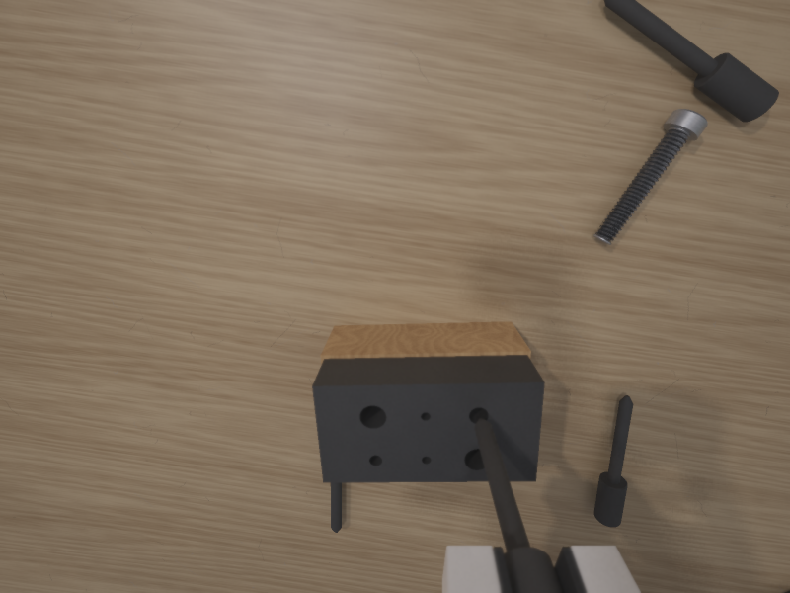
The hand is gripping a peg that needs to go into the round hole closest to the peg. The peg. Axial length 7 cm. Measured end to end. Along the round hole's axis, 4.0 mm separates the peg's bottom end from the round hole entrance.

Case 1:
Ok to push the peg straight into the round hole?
No. Swing the peg's back end 5 deg nearer to the camera, pivoting on its tip. Shift the peg 1 mm further from the camera. Then slide it straight in.
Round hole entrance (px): (478, 415)
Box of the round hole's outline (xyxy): [469, 407, 488, 424]
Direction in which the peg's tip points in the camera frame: [0.00, -0.39, 0.92]
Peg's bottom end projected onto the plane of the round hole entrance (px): (478, 413)
